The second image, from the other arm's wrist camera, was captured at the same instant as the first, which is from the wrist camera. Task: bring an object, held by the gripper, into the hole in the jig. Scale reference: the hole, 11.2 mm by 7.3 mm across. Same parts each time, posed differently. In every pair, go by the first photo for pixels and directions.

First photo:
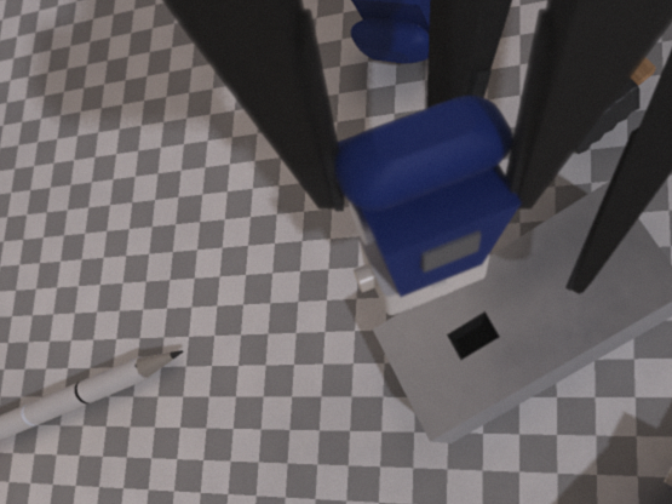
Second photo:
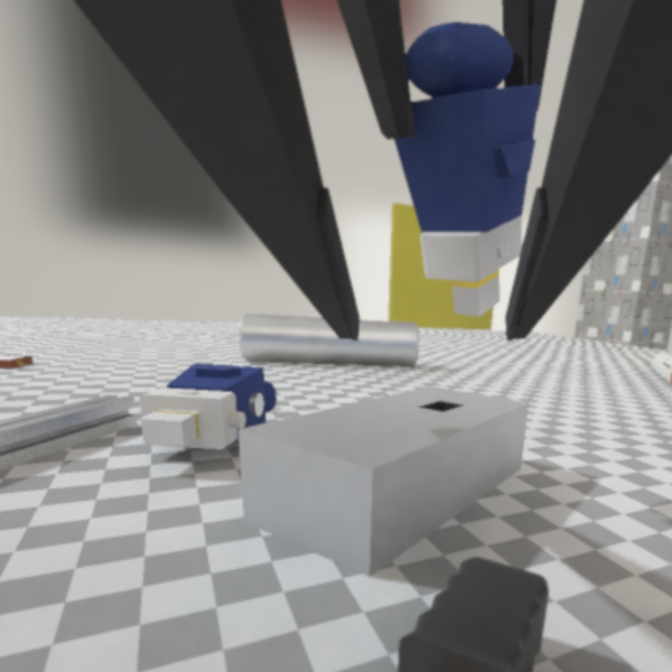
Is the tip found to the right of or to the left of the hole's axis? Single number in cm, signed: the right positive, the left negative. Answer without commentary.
-0.50

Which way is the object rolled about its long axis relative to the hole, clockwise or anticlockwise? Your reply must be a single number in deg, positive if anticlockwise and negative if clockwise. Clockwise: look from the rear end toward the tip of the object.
-3.0

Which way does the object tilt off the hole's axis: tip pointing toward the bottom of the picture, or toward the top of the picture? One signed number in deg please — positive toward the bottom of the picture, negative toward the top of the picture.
+9.7
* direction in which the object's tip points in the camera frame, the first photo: [0.00, 0.35, 0.94]

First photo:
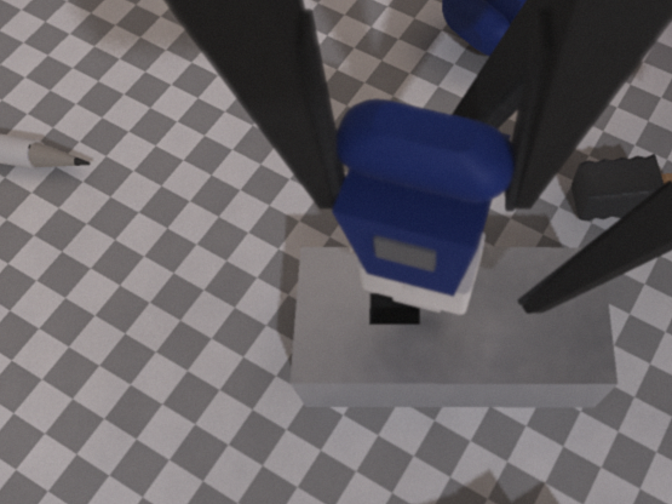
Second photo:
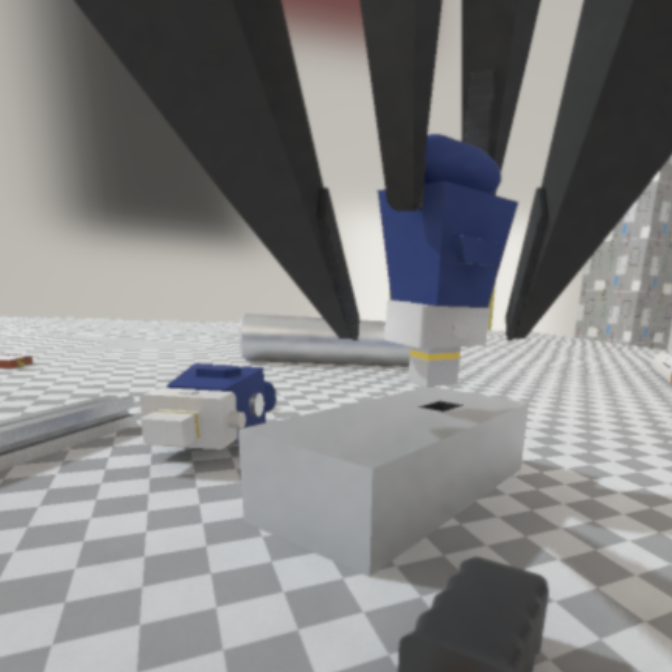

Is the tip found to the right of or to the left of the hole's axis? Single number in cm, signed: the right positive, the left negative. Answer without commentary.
+0.62

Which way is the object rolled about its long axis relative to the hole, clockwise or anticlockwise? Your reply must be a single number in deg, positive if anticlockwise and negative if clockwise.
-15.8

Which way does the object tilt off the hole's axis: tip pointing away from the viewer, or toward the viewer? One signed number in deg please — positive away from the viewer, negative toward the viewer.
-1.6
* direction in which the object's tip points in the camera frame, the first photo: [-0.02, 0.38, 0.92]

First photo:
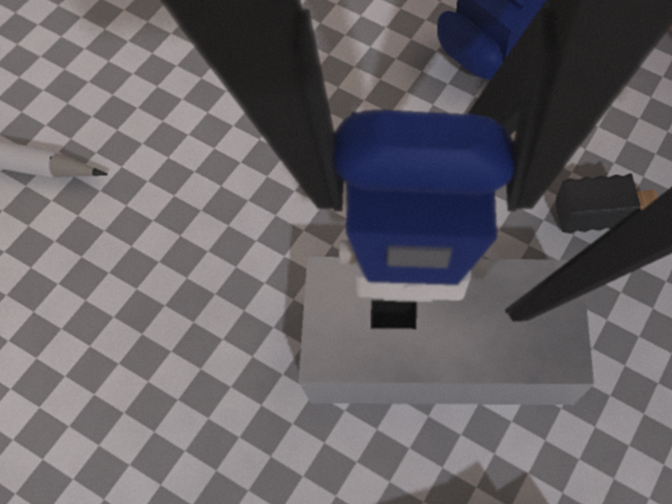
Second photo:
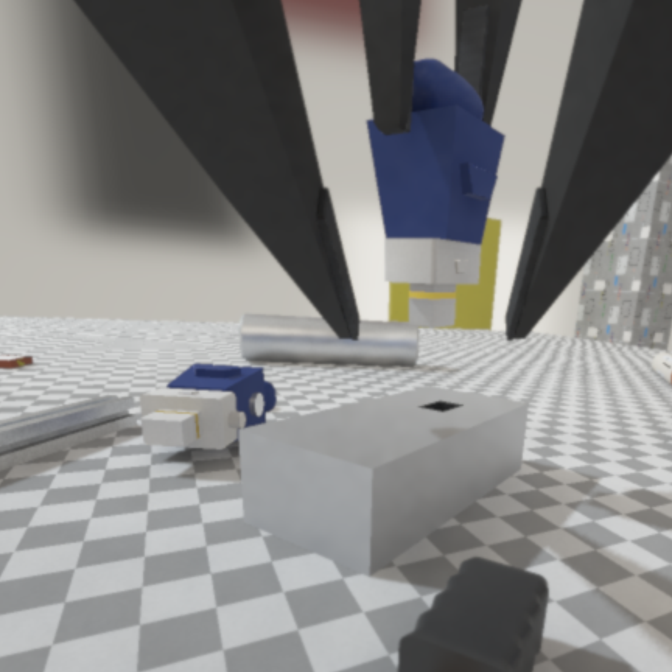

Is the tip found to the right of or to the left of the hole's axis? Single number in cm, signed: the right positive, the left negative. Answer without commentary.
+0.37

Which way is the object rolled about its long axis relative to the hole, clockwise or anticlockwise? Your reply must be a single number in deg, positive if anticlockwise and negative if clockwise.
0.0

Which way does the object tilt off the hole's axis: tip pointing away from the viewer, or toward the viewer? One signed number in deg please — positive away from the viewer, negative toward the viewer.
+0.2
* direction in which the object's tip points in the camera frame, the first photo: [-0.08, 0.34, 0.94]
